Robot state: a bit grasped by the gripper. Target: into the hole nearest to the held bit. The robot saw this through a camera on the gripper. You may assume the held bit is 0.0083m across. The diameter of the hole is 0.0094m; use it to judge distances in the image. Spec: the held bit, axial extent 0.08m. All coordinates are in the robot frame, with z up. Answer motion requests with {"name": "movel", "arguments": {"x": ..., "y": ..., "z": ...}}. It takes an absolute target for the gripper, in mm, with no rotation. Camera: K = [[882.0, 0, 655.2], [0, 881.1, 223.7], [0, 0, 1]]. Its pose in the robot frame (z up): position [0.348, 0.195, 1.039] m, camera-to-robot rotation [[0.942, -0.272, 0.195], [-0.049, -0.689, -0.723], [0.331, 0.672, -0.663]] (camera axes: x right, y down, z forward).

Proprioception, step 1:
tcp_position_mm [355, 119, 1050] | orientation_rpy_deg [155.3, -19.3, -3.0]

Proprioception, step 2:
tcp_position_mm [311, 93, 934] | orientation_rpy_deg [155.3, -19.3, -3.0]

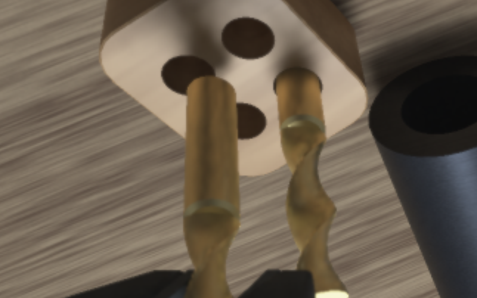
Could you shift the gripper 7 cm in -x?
{"name": "movel", "arguments": {"x": 241, "y": 93, "z": 934}}
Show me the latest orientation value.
[155.3, -19.3, -3.0]
